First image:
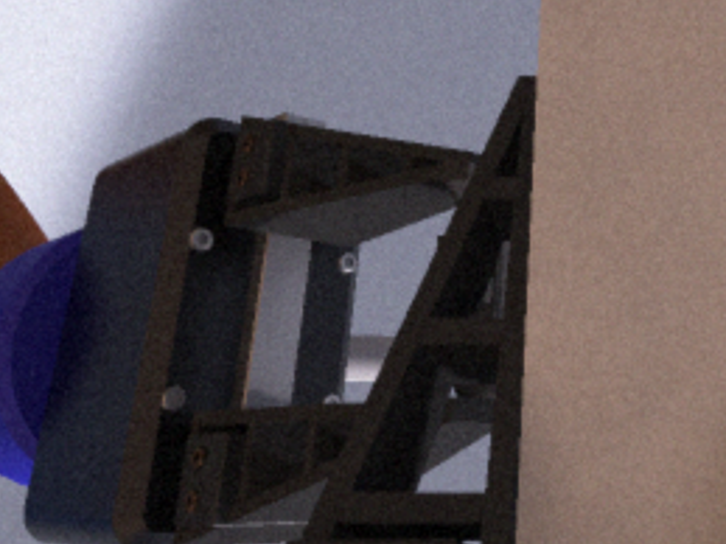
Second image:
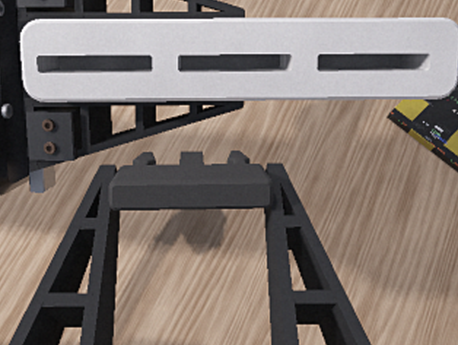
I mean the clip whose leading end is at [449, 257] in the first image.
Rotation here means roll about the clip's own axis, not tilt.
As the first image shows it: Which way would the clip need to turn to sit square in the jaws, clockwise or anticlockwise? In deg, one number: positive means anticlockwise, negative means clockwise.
0
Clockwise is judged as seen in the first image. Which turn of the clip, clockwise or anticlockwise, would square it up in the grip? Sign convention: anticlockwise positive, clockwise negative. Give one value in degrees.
0
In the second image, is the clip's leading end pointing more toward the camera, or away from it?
Away
